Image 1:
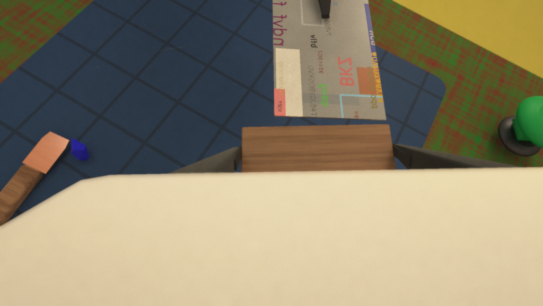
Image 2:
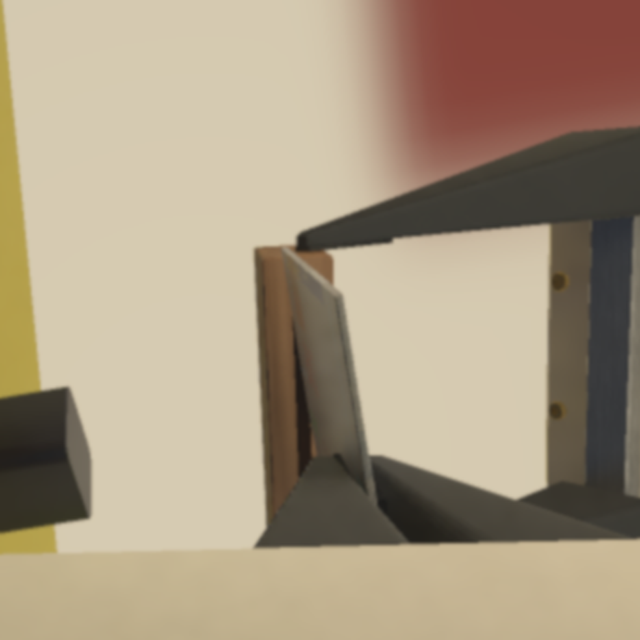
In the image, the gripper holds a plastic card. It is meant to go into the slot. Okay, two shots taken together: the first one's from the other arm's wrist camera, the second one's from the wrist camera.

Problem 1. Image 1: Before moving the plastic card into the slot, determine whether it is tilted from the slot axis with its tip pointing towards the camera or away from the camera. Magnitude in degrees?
0°
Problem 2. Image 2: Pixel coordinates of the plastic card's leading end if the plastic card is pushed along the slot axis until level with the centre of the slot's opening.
(305, 388)
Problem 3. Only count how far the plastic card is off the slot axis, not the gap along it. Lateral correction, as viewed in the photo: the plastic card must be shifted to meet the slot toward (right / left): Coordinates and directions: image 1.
Left
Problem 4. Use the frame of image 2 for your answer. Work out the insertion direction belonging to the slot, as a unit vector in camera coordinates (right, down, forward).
[0.00, -0.24, 0.97]
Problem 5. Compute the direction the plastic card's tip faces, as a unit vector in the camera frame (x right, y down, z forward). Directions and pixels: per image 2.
[0.00, -0.24, 0.97]
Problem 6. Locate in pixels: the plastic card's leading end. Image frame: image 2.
(308, 395)
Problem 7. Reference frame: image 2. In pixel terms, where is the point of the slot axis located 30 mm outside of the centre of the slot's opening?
(319, 473)
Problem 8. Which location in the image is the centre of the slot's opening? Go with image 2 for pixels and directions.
(303, 433)
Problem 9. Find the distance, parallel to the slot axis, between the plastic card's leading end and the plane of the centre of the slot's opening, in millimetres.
6.2 mm
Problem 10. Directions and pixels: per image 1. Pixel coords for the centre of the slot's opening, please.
(313, 131)
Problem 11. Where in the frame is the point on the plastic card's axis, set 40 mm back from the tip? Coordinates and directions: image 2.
(332, 445)
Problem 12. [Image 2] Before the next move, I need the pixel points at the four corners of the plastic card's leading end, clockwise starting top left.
(282, 255), (287, 254), (333, 526), (329, 527)
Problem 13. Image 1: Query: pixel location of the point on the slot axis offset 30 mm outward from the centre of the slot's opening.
(310, 76)
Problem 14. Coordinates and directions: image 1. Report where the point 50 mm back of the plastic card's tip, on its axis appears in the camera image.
(323, 33)
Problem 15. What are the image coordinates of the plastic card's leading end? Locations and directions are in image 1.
(331, 118)
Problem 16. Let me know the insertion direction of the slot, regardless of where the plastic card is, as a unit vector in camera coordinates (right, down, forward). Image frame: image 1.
[0.01, 0.94, -0.35]
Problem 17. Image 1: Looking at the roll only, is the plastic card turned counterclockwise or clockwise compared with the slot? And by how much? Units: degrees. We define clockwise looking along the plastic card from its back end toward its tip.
Counterclockwise, 8°
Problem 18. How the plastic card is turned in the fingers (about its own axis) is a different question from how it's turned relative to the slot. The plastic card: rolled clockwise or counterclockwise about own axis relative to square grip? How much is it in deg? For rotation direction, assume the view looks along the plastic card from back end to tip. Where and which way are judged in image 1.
Counterclockwise, 9°
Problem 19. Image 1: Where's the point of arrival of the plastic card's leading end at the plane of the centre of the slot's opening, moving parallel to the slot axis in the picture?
(332, 130)
